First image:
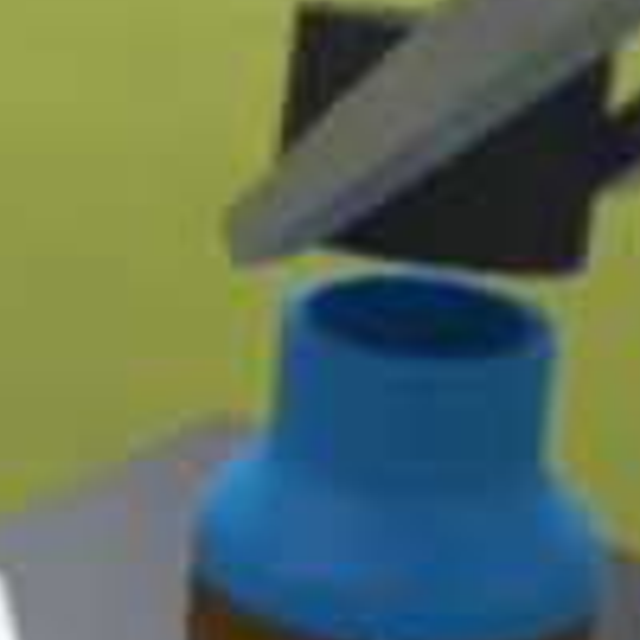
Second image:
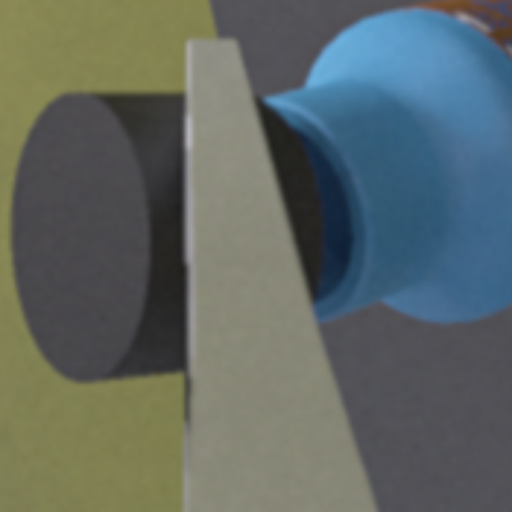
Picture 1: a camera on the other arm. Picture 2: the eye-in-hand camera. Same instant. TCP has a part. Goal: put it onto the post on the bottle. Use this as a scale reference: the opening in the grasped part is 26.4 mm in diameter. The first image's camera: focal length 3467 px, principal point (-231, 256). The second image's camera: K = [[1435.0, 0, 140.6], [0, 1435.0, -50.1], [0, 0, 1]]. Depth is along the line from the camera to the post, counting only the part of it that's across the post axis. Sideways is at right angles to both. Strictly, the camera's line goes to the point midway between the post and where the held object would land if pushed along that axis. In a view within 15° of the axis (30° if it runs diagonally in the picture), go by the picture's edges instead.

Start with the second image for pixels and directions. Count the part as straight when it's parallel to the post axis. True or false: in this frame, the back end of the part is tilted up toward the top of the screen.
True
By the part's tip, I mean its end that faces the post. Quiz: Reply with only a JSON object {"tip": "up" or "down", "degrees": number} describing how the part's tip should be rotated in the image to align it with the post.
{"tip": "up", "degrees": 13}
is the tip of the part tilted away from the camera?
no
